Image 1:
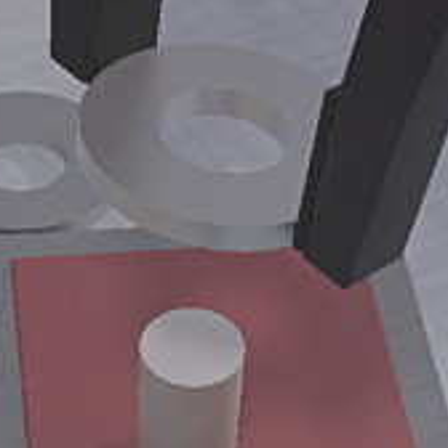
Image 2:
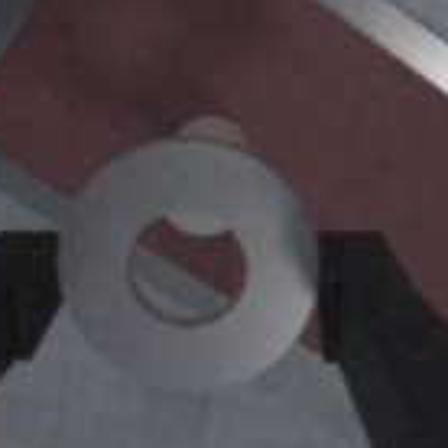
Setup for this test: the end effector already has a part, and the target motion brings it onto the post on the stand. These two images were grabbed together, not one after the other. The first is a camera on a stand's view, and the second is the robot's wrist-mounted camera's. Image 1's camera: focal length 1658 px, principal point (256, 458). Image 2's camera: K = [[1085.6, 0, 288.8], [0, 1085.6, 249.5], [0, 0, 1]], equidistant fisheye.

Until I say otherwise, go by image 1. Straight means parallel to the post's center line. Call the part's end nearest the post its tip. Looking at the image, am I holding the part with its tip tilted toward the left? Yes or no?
Yes
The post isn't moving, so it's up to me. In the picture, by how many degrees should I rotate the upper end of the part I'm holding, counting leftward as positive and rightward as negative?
4°
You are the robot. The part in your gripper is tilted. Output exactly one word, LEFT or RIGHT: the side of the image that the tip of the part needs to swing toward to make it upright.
RIGHT
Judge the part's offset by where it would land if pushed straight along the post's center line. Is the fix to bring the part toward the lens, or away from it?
Toward the lens, 1.6 mm.
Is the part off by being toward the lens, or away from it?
Away from the lens, 1.6 mm.
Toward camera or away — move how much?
1.6 mm toward the camera.
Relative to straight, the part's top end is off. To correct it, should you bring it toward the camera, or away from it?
toward
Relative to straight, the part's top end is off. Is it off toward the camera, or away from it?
away
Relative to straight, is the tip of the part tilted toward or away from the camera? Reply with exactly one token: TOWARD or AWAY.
TOWARD
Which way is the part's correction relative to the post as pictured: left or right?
Left
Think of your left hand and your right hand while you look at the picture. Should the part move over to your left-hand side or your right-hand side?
It should move over to the left-hand side.
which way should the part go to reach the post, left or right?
left
